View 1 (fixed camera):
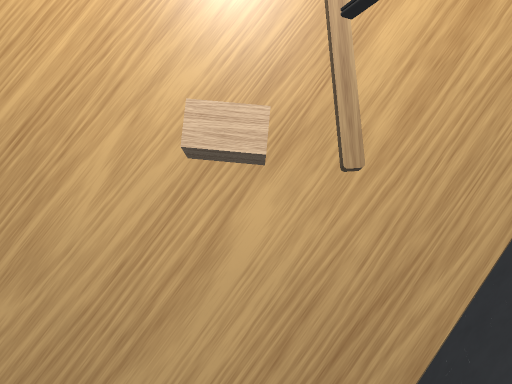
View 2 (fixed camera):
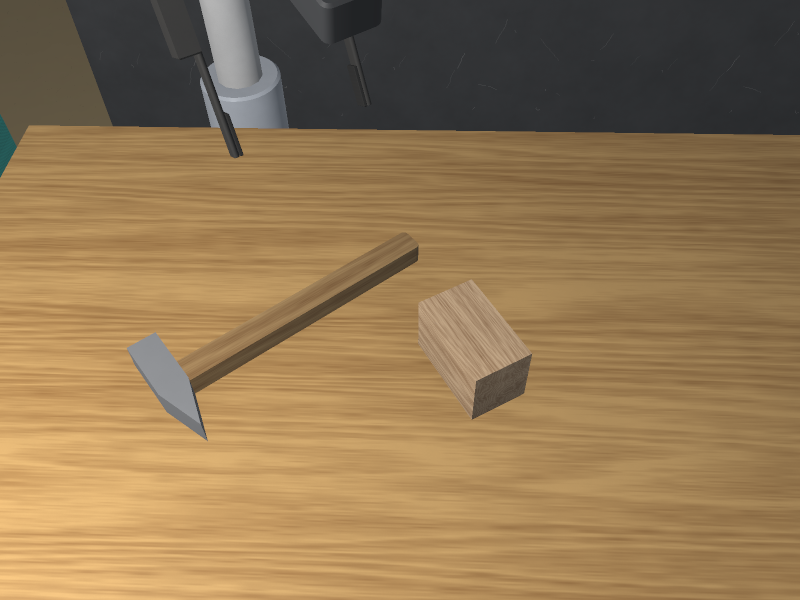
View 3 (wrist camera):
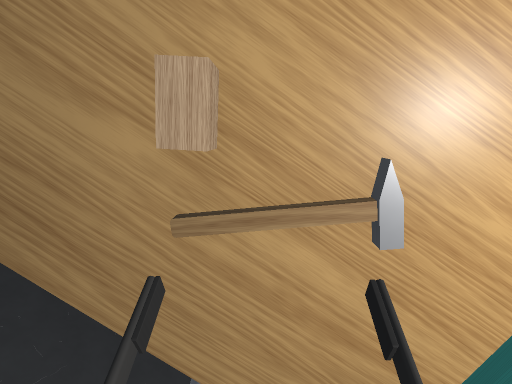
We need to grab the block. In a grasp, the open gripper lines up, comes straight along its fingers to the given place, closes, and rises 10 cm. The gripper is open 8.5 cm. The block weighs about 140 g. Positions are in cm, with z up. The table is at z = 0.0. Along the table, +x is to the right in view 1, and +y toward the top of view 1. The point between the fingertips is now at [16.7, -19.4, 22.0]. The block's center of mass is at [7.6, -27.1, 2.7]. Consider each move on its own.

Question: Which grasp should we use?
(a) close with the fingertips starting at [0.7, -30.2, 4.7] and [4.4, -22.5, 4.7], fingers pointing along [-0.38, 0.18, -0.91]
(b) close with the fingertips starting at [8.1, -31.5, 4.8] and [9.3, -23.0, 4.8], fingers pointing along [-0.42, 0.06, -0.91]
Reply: (b)

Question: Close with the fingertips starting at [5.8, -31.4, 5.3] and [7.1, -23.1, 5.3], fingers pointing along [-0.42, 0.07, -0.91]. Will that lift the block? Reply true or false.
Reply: true

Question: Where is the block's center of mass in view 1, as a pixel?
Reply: [227, 133]

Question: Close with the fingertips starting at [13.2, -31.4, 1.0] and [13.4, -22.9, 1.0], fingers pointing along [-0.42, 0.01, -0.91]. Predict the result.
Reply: The fingers miss it, and close on air.

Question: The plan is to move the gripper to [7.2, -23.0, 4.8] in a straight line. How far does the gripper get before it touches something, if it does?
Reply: About 18.9 cm

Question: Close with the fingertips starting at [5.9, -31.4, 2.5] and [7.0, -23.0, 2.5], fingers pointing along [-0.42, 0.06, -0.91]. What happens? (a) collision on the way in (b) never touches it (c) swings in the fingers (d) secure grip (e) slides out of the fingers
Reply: d

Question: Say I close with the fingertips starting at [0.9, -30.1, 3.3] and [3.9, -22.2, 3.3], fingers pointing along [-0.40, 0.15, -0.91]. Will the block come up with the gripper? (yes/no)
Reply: no

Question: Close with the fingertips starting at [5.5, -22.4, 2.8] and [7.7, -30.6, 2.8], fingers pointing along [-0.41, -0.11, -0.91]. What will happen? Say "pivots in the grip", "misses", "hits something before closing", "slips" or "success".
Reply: success

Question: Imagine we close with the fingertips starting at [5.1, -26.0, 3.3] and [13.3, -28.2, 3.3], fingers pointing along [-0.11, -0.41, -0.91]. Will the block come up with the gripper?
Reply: No.

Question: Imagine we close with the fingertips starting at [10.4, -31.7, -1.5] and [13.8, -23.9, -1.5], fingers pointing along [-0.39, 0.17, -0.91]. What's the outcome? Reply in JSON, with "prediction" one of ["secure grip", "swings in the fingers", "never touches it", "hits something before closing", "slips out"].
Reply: {"prediction": "hits something before closing"}
